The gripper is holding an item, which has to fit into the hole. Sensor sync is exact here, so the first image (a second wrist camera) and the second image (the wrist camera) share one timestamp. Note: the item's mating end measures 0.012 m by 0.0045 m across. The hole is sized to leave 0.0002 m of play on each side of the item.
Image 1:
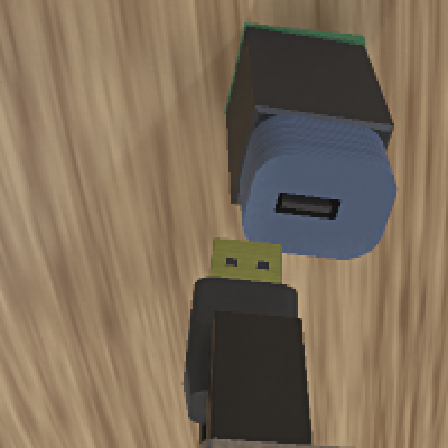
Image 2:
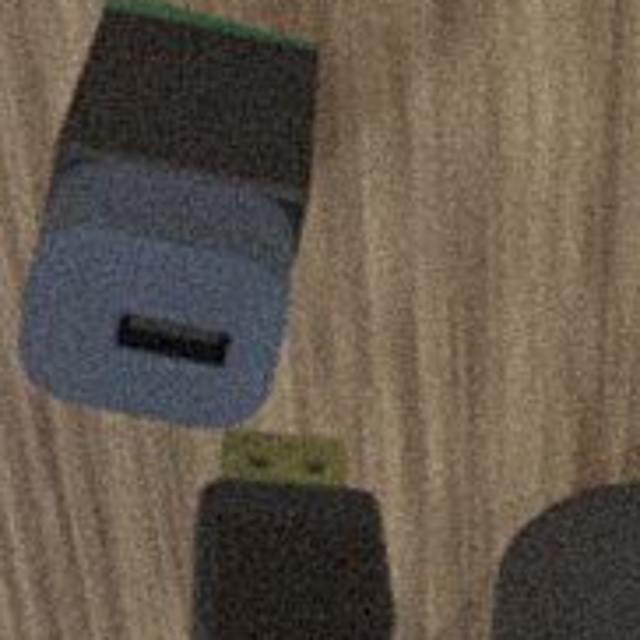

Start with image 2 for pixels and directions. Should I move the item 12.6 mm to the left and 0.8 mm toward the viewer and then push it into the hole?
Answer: No. Swing the item's tail end 4 degrees to the left and 5 degrees away from the viewer, pivoting on its tip. Roll it 4 degrees clockwise, as seen from its tail end. Then make that move, and slide it straight in.
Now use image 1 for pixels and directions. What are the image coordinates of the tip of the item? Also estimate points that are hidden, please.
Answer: (246,249)
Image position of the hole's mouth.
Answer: (307,206)
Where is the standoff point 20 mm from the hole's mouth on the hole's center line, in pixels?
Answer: (319,275)
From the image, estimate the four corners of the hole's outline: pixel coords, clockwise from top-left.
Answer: (279,192), (341,200), (335,219), (273,212)
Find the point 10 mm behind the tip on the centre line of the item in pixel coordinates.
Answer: (244,291)
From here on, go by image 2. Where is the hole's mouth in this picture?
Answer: (172,340)
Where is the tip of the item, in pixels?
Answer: (281,450)
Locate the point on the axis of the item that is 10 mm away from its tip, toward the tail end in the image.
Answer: (284,510)
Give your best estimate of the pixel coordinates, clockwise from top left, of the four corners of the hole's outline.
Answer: (119,311), (232,334), (224,369), (113,346)
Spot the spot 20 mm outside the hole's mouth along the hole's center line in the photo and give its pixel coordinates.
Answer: (150,461)
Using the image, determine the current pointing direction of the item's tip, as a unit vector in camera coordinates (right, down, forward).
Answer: [-0.03, -0.35, 0.93]
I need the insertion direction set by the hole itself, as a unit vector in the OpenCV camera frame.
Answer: [0.05, -0.43, 0.90]
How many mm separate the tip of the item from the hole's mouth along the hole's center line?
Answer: 14.9 mm
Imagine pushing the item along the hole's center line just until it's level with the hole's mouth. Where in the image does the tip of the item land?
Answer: (287,360)
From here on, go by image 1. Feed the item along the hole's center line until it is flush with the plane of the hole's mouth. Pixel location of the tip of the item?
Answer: (242,199)
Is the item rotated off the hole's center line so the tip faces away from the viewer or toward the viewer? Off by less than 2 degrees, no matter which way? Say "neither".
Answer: Toward
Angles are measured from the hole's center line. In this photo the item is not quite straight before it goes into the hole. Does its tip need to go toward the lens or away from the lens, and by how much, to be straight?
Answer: Away from the lens, 4°
